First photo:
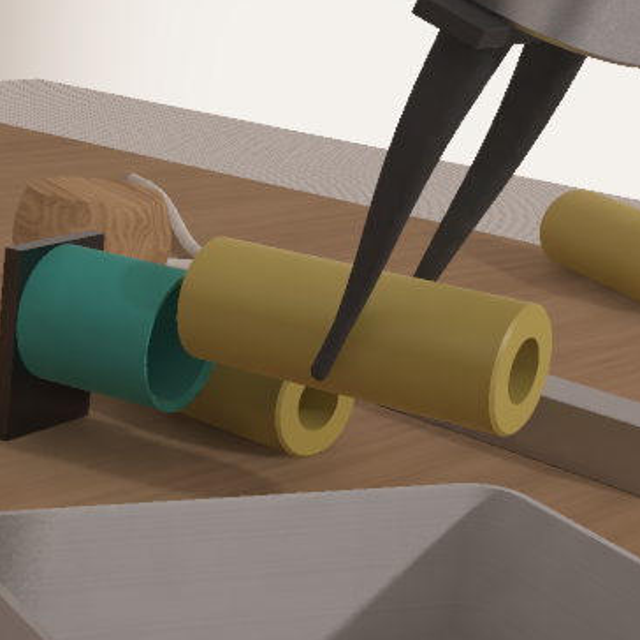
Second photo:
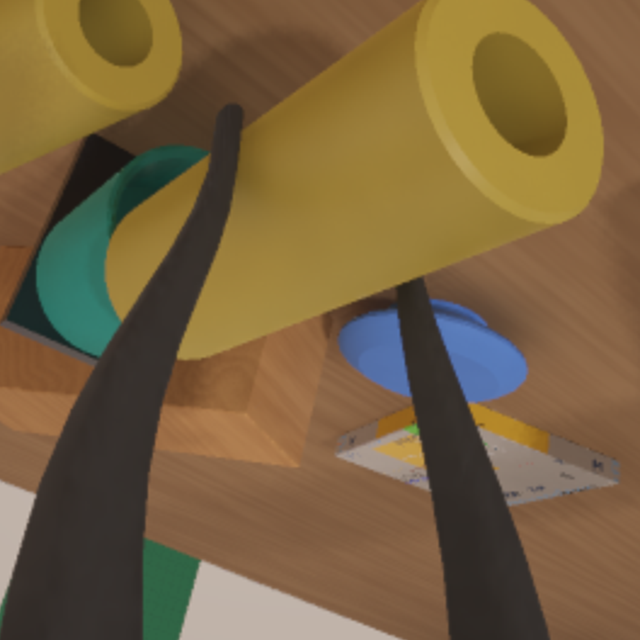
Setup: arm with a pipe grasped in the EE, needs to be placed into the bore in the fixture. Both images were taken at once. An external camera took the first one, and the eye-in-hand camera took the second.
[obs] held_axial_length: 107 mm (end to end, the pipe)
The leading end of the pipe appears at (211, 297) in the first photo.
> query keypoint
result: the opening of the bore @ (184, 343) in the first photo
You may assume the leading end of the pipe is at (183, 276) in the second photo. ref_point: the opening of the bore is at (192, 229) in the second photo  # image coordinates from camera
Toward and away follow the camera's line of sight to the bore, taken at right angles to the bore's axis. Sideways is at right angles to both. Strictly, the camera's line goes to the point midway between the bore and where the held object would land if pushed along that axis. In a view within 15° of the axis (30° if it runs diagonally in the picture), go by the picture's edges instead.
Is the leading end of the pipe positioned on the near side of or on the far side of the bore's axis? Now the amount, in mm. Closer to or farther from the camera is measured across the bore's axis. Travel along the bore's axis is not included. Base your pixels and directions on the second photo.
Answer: Near side, 13.9 mm
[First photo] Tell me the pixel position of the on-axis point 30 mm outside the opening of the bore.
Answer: (264, 363)
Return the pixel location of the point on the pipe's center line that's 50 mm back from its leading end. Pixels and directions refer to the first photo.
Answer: (349, 330)
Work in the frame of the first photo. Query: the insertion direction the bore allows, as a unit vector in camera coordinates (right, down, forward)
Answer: [-0.78, -0.25, 0.57]
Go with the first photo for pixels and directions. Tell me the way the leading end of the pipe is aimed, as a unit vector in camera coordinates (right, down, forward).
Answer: [-0.78, -0.25, 0.58]
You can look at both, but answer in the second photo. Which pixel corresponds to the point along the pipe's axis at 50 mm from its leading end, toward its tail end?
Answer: (302, 211)
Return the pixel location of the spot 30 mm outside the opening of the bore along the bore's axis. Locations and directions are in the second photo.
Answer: (254, 190)
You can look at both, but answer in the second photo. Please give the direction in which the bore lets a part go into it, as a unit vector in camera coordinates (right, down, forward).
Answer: [-0.57, 0.33, 0.75]
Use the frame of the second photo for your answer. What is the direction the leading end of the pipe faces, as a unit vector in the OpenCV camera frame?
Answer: [-0.58, 0.33, 0.75]
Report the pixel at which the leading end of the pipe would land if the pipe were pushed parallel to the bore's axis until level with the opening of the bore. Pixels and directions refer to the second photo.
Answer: (169, 284)
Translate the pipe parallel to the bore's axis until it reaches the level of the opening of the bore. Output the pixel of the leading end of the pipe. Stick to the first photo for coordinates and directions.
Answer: (191, 293)
